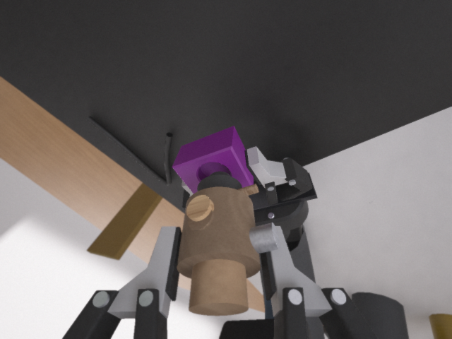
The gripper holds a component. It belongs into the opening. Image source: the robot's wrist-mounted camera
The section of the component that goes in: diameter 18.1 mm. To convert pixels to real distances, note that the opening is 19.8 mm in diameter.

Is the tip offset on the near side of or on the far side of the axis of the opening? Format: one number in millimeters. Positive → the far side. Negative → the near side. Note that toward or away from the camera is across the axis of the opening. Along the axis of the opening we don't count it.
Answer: -0.8
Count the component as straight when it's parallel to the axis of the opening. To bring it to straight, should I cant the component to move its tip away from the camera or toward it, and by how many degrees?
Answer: Tip away from the camera, 5°
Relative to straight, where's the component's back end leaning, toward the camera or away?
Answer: It's leaning away from the camera.
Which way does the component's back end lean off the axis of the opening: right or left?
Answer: Right
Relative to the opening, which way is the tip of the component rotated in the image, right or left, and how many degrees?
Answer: Left, 6 degrees
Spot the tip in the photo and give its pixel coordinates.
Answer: (219, 179)
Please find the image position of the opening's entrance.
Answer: (214, 176)
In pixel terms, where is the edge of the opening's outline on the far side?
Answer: (212, 187)
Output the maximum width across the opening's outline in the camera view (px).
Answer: 33 px
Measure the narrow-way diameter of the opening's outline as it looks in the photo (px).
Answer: 24 px
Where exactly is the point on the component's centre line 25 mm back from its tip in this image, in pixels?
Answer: (219, 216)
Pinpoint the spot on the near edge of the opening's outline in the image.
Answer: (216, 163)
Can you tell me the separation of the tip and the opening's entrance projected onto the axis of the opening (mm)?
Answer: 2.5 mm
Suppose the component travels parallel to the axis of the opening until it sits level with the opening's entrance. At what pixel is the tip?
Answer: (220, 176)
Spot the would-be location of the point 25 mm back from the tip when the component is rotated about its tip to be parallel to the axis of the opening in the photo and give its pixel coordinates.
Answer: (214, 213)
